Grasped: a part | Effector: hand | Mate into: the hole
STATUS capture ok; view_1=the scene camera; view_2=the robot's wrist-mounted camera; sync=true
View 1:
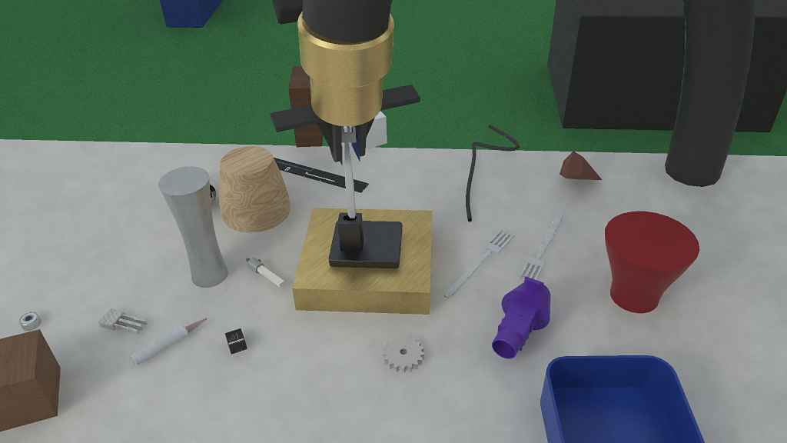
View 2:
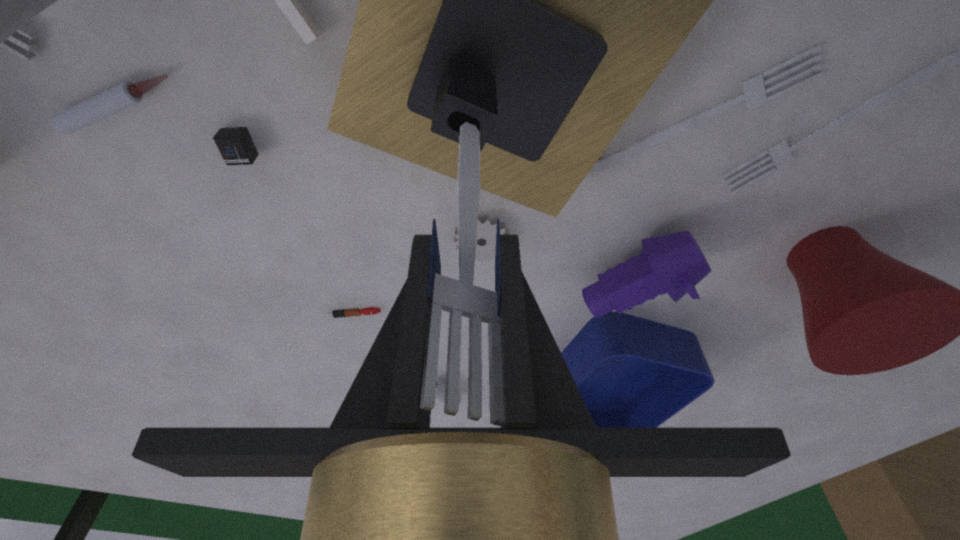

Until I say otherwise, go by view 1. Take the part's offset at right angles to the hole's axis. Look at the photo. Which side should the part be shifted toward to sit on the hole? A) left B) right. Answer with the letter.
A
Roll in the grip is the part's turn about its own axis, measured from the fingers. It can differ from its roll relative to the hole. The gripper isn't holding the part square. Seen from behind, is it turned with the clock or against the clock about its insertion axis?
It's turned with the clock.
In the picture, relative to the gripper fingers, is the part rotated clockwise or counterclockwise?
It's rotated clockwise.
